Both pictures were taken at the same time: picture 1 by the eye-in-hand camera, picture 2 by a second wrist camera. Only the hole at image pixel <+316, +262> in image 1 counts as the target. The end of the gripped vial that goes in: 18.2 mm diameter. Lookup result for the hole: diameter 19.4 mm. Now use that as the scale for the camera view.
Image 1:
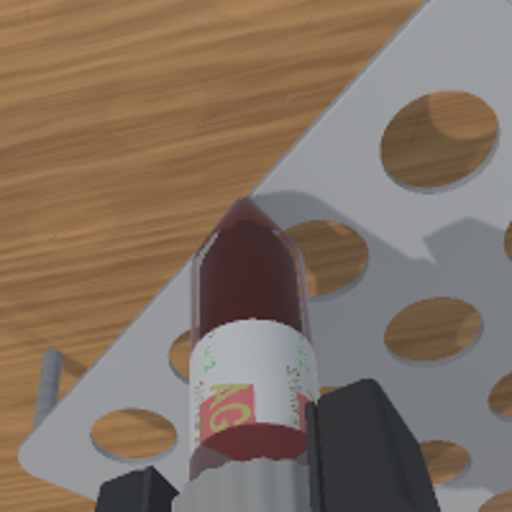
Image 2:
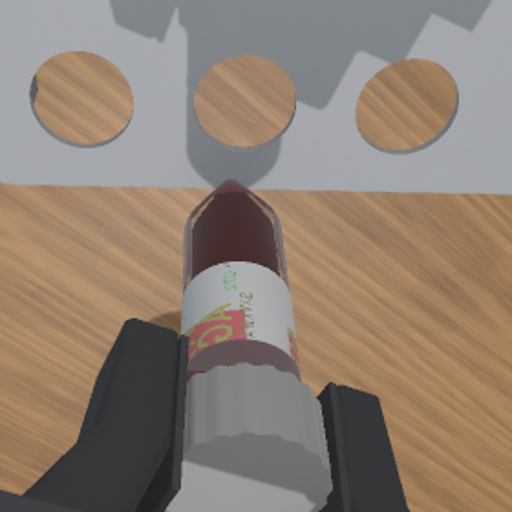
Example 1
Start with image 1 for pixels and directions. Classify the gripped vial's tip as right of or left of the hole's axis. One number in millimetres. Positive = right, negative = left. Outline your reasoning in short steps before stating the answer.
Leading end at (244, 208), hole at (316, 262)
Gap along the axis ≈ 0.1 mm
Pushed straight in, it lands at (244, 208)
Its miss has a component of 66.2 px left
Scale that way ≈ 5.65 px/mm
Offset = 66.2 / 5.65 = 11.7 mm
Final answer: -11.7
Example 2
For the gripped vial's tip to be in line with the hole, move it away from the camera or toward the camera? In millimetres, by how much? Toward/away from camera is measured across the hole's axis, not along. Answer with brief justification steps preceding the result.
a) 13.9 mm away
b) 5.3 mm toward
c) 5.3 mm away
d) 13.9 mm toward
Image 1: leading end at (244, 208), hole at (316, 262)
Image 2: leading end at (230, 188), hole at (245, 105)
Let g be the gap along the axis, d the offset away from image 1's camera, and s the offset to the right in image 1
s ≈ -11.7 mm
In image 1 it looks -10.9 mm out along the axis: 0.64 g + 0.76 d + 0.04 s = -10.9
In image 2 it looks 16.0 mm out along the axis: 0.43 g - 0.53 d - 0.73 s = 16.0
Solving: g = 0.2 mm, d = -13.9 mm
Final answer: a
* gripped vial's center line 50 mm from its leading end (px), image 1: (255, 430)
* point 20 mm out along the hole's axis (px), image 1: (325, 339)
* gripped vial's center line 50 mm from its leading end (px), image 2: (239, 355)
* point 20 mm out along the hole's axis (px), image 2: (249, 157)
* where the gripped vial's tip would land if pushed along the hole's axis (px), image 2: (230, 188)
